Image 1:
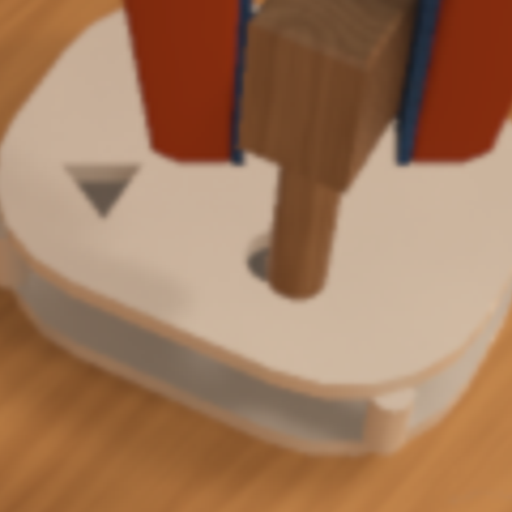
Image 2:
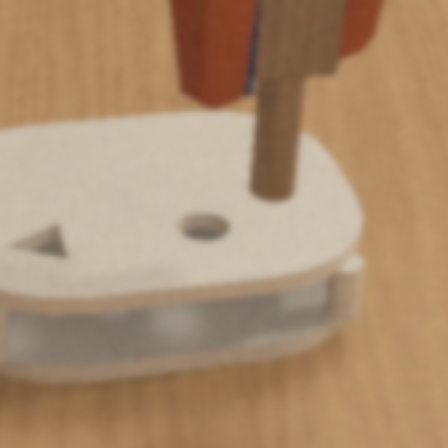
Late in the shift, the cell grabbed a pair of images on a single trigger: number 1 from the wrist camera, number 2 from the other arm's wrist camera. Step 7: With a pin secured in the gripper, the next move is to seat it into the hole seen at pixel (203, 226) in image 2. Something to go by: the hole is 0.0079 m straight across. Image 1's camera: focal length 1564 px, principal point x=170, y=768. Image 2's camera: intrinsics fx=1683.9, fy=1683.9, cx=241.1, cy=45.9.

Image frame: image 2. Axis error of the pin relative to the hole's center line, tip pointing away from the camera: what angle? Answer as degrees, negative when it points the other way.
-1
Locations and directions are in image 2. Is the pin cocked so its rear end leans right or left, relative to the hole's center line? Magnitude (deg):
1 degree right
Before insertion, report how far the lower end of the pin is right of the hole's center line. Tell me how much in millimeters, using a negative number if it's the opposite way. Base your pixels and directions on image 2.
9.3
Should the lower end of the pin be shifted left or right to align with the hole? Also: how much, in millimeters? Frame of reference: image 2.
9.3 mm left
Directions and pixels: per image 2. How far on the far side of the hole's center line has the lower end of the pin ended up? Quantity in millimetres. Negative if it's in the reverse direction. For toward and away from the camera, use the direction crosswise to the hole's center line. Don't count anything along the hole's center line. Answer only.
-8.1
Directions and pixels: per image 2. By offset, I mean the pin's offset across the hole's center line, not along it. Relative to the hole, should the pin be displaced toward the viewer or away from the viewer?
Away from the viewer
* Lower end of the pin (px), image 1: x=296, y=275
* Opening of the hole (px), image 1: x=278, y=257
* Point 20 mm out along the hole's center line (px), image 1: x=290, y=126
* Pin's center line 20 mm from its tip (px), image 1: x=317, y=133
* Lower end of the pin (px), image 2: x=271, y=190
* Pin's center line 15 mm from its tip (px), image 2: x=280, y=93
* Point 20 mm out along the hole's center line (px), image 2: x=209, y=105
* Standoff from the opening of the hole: 11.6 mm
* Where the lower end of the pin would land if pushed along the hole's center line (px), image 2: x=266, y=261
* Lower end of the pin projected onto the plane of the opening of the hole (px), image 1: x=289, y=344
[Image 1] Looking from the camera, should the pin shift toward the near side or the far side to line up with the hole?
Far side
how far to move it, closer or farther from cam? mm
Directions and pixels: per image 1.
farther, 12.1 mm
